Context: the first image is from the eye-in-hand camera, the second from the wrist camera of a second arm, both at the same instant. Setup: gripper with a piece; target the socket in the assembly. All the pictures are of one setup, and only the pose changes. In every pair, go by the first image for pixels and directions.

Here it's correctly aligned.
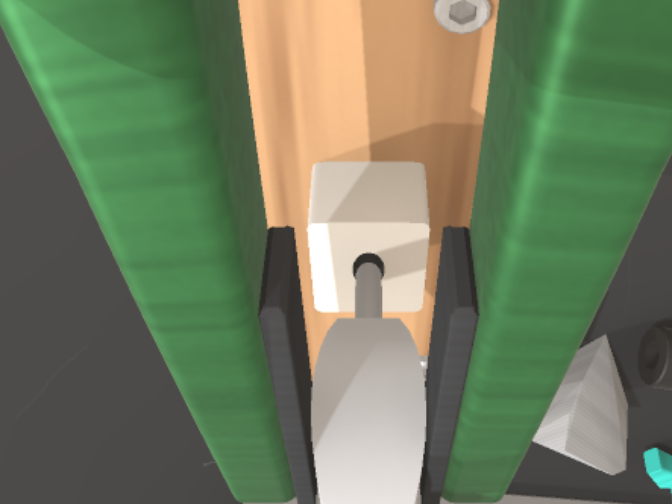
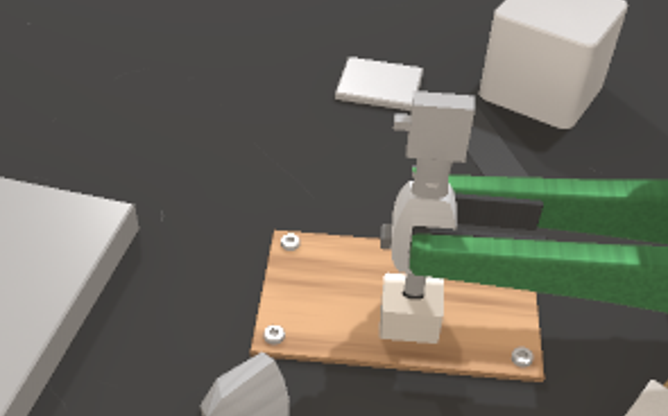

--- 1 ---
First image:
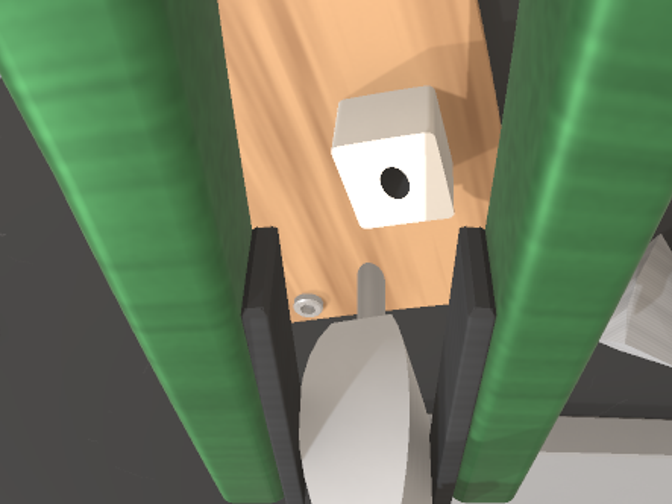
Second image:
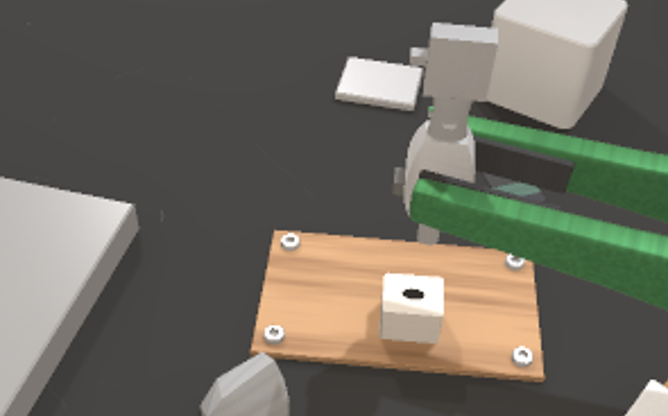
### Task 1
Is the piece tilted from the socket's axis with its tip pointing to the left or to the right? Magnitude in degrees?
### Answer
left, 3°
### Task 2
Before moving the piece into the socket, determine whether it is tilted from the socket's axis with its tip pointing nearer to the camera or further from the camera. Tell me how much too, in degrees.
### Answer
further, 1°
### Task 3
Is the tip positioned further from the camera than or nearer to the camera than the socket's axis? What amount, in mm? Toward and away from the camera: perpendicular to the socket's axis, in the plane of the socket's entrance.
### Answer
nearer, 0.9 mm
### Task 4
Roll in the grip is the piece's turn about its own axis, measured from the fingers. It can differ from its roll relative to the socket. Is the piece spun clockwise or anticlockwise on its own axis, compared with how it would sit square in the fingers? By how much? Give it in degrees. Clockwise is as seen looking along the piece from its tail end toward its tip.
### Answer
anticlockwise, 14°
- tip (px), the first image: [371, 276]
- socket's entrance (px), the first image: [395, 183]

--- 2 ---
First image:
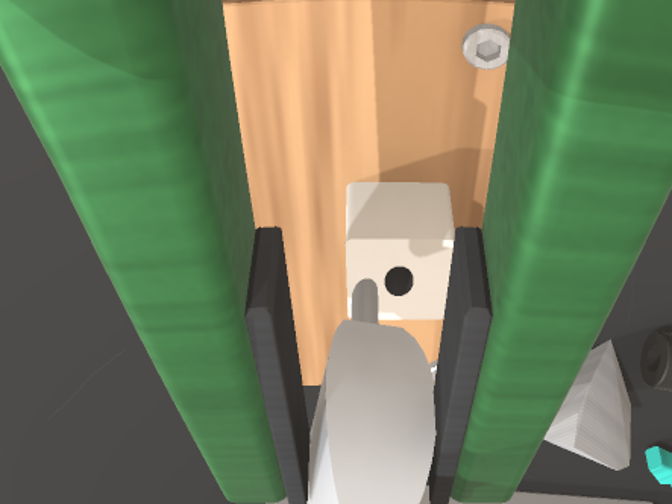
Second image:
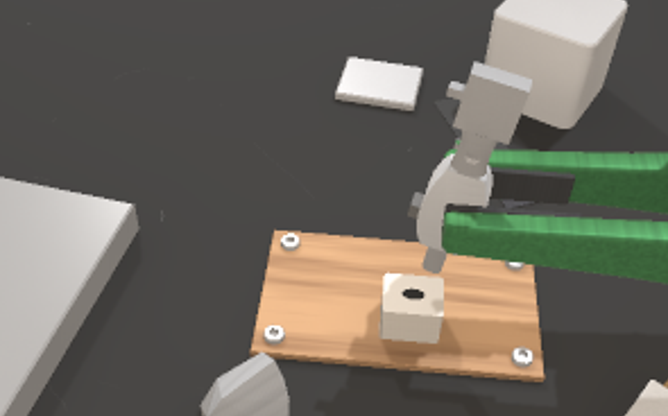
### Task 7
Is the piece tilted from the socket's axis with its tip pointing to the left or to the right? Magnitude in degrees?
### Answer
0°
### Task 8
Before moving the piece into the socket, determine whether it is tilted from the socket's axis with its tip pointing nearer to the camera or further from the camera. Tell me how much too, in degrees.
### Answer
further, 7°
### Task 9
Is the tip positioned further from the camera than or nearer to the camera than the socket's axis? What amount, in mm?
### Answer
nearer, 4.0 mm
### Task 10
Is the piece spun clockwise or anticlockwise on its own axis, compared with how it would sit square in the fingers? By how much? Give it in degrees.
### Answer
clockwise, 12°
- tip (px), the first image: [364, 293]
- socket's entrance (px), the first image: [399, 281]

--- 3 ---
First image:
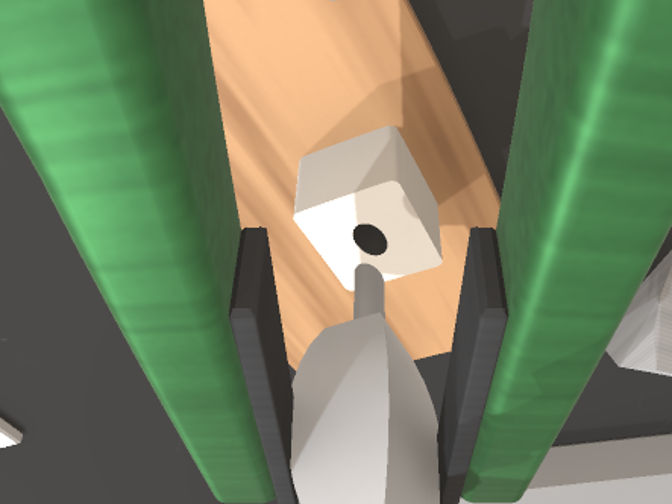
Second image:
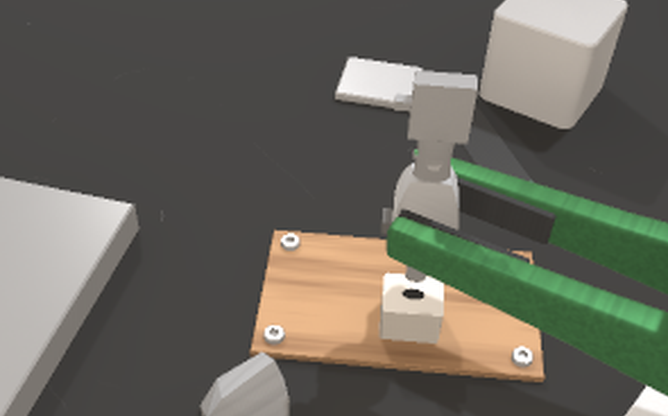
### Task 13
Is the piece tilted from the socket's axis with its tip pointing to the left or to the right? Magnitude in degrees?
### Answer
0°
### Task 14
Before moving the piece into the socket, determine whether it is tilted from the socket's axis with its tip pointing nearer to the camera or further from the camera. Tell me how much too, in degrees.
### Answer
0°
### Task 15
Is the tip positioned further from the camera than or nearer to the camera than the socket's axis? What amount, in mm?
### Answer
further, 0.2 mm
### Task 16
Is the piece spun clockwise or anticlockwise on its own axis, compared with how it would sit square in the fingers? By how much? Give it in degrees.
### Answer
anticlockwise, 25°
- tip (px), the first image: [369, 276]
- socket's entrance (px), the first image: [370, 239]

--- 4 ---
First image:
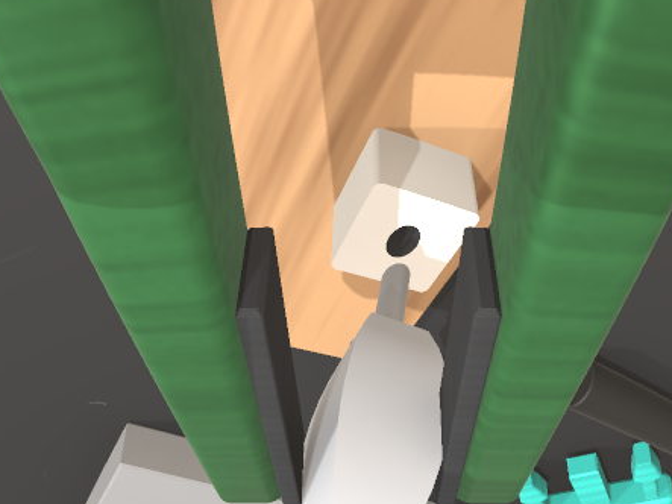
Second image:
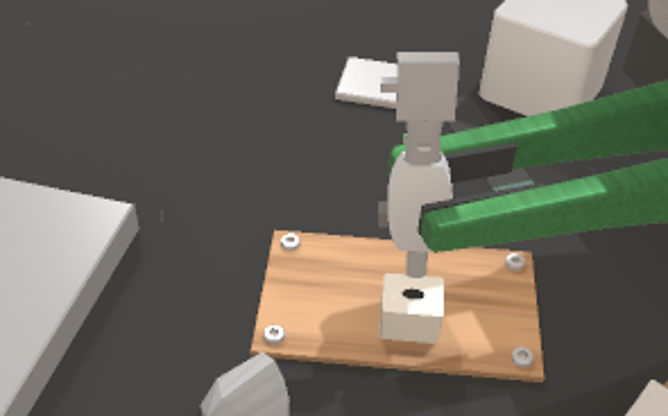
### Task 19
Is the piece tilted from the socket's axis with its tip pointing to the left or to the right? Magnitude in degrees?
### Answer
right, 8°
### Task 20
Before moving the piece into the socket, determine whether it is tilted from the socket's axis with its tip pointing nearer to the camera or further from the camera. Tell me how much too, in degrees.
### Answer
0°
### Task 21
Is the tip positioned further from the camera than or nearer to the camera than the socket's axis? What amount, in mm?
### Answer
nearer, 0.5 mm
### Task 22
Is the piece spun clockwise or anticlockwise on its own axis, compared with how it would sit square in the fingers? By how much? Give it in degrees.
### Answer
clockwise, 20°
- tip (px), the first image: [395, 276]
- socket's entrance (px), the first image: [402, 241]

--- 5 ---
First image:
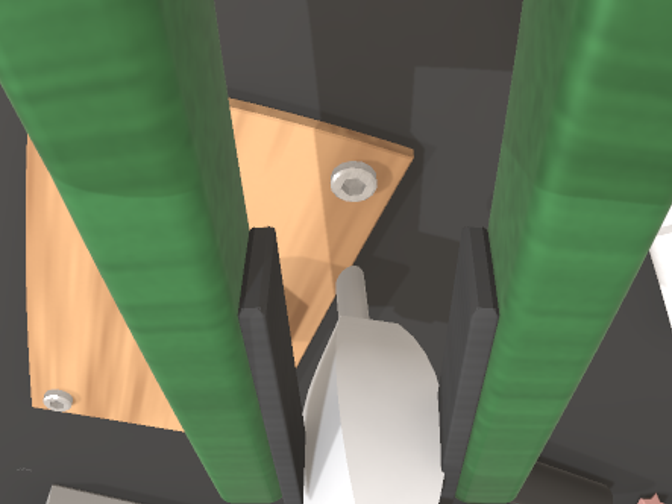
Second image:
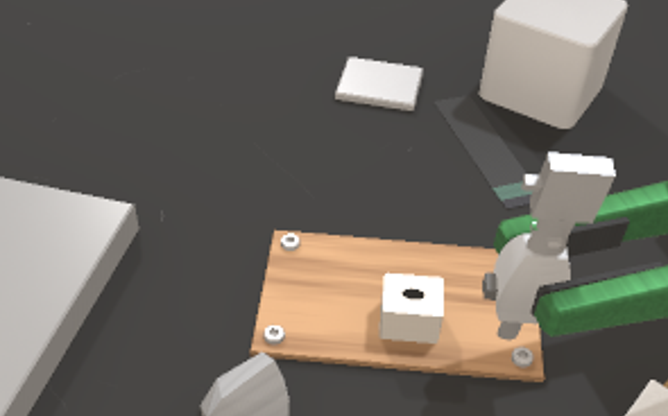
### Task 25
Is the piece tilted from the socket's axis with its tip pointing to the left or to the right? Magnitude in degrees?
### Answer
left, 5°
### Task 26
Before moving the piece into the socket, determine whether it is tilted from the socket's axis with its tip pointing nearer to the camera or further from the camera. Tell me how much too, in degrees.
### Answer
further, 2°
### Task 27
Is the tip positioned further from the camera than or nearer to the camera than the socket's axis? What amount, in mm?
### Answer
nearer, 20.6 mm
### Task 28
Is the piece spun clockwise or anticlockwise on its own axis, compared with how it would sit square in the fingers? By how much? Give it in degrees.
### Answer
clockwise, 19°
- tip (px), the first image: [349, 279]
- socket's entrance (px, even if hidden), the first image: [217, 365]
